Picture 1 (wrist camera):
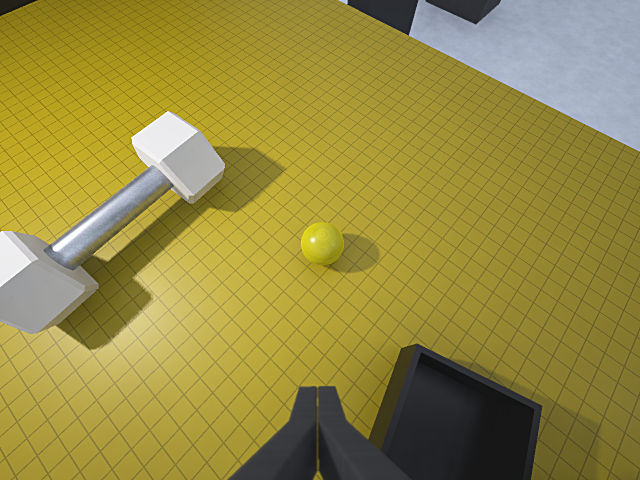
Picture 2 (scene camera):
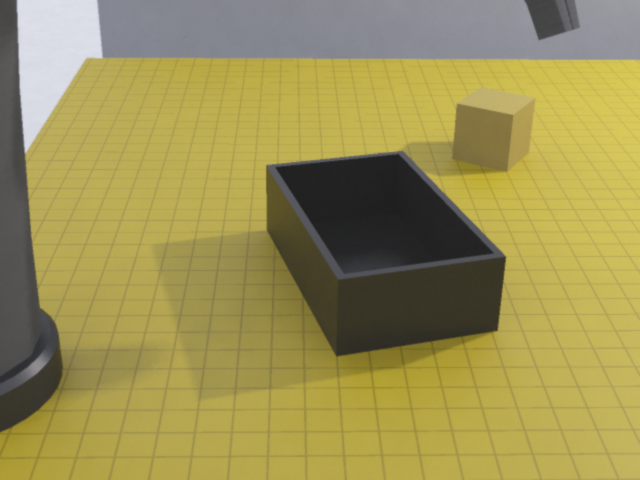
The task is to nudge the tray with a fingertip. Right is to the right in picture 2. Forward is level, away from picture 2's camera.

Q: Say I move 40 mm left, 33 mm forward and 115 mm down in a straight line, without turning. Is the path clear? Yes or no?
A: No
